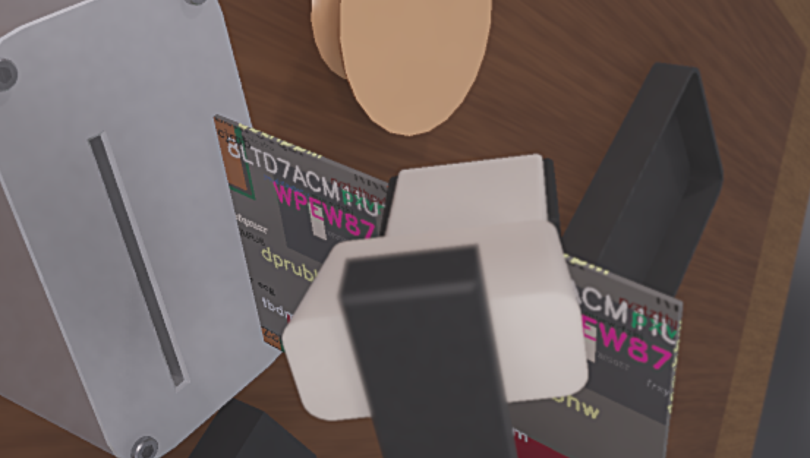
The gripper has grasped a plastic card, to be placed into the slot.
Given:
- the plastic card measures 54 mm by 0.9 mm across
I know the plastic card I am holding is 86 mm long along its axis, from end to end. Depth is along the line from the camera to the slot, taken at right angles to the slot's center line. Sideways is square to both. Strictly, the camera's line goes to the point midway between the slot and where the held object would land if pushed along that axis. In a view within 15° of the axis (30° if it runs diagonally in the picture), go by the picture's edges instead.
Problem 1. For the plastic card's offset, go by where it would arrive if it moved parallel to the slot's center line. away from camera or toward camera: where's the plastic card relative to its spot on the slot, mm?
away from camera, 6 mm

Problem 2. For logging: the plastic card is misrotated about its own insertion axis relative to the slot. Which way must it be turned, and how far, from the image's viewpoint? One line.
clockwise 3 degrees

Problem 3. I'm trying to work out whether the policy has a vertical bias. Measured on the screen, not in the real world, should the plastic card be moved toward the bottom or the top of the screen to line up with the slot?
Bottom

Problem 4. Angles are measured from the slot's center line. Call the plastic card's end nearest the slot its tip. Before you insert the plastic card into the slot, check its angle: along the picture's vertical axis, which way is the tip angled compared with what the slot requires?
Up

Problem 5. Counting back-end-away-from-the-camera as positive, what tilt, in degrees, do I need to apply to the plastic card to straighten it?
-5 degrees
